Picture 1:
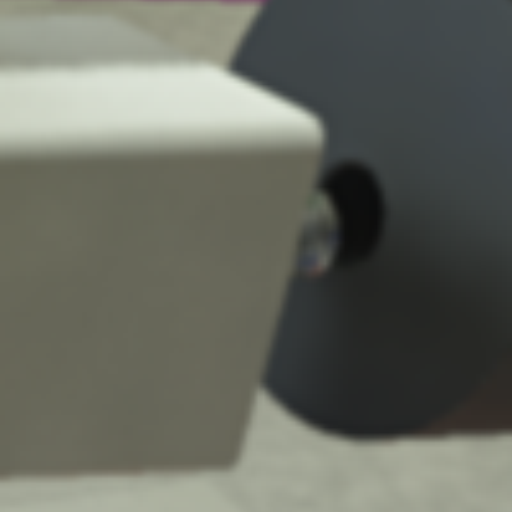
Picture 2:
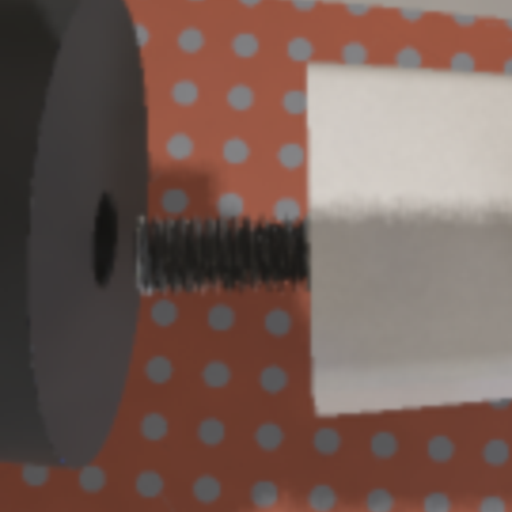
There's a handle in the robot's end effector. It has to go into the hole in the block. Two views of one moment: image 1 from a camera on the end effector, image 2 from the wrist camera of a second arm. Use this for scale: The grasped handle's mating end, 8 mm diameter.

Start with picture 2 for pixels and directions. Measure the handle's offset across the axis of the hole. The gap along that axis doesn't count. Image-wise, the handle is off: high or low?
Low
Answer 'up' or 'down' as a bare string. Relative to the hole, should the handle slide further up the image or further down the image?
up
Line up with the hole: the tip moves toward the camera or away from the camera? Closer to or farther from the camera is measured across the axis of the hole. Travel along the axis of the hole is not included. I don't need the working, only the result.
toward
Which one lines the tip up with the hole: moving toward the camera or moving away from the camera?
toward
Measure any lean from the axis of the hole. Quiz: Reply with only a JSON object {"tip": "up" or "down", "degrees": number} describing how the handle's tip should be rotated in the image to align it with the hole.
{"tip": "up", "degrees": 5}
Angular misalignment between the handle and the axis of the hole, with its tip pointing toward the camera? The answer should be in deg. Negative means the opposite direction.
3
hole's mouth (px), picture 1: (346,213)
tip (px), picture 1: (307,230)
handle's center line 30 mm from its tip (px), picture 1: (31,240)
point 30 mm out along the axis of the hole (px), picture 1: (63,192)
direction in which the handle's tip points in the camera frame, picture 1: [0.66, -0.01, 0.75]
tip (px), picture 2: (139,255)
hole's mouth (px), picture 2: (105,239)
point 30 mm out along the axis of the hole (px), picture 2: (417,258)
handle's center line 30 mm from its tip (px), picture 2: (448,249)
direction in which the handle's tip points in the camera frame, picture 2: [-1.00, 0.02, 0.01]
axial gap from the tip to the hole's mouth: 3 mm
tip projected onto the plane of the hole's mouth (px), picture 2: (109,253)
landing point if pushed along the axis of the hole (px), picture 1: (333,232)
